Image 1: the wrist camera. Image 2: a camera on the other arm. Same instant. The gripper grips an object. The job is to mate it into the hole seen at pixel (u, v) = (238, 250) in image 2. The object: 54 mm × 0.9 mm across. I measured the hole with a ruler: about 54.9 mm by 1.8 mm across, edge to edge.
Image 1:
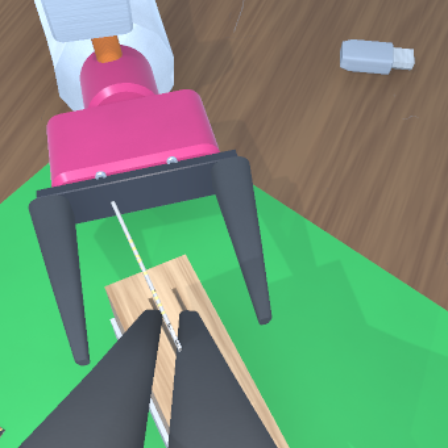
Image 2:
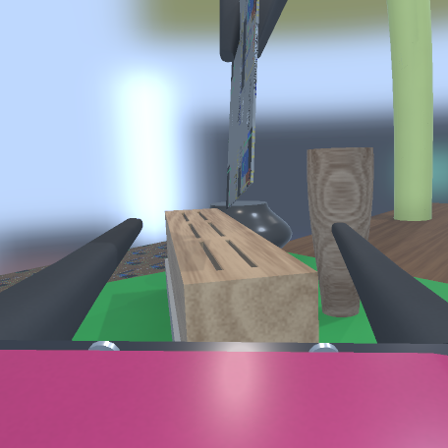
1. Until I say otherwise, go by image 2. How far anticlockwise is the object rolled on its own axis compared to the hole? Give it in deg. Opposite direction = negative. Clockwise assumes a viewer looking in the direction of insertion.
-1
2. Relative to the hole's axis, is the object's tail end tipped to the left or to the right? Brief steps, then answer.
Bottom at (237,198)
50 mm back along its center line: (242,70)
If it were straight, that would be at (231,57)
The difference has a component of 10.2 px to the right
At about 2.71 px/mm, that's 10.2 / 2.71 = 3.8 mm
Its tail end leans asin(3.8 / 50) = 4° that way, so its bottom points to the left
Answer: right
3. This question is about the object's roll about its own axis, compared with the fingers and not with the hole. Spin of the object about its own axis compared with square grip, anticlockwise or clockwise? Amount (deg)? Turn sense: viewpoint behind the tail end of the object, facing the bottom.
anticlockwise, 26°
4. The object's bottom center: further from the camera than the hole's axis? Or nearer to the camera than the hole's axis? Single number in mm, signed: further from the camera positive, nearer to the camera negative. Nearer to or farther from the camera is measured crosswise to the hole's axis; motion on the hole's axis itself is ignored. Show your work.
Image 2: bottom at (237,198), hole at (238,250)
Image 1: bottom at (177,347), hole at (177,351)
Let g be the gap along the axis, d the offset away from image 2's camera, and s the offset to the right in image 2
s ≈ 0.3 mm
In image 2 it looks 19.5 mm out along the axis: 0.98 g + 0.19 d = 19.5
In image 1 it looks 1.7 mm out along the axis: 0.37 g - 0.92 d - 0.14 s = 1.7
Solving: g = 18.8 mm, d = 5.7 mm
Answer: 5.7
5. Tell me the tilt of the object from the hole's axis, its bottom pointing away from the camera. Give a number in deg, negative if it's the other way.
-15
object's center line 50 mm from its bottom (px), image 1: (170,328)
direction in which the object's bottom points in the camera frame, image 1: [-0.02, 0.14, 0.99]
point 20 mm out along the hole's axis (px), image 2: (236,196)
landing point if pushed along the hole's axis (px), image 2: (239,248)
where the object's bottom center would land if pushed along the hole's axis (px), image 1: (179,364)
